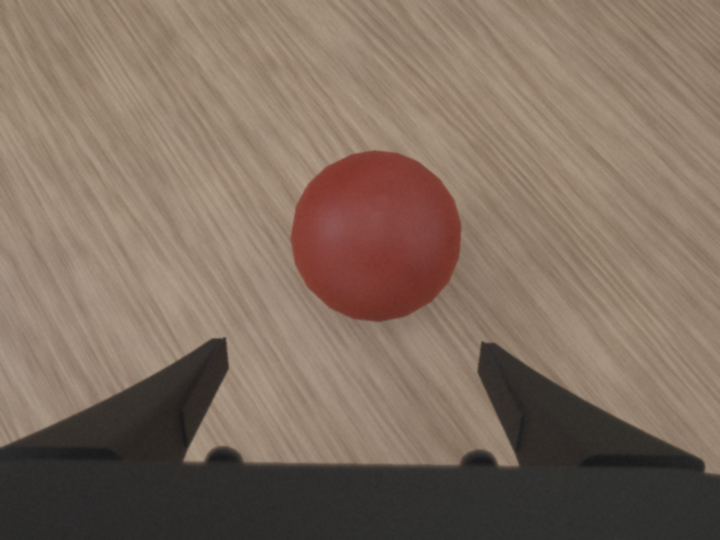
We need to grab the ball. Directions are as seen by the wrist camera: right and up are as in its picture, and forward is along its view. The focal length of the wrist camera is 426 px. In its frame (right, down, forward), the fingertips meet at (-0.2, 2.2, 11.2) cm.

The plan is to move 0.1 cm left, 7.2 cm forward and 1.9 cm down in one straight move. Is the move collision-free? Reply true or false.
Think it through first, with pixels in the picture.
Path of the gripper's tip: (353, 354) to (353, 365)
Height above the table: 8.3 cm to 0.8 cm
Nothing is in the way.
Answer: true

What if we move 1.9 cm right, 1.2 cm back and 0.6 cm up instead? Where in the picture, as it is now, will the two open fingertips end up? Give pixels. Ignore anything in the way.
(292, 335) and (572, 340)

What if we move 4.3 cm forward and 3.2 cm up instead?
(264, 241) and (446, 244)

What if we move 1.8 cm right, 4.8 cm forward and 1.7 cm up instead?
(315, 282) and (491, 285)

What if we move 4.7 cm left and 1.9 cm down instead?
(47, 425) and (299, 428)

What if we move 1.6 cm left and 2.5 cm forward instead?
(203, 337) and (409, 341)
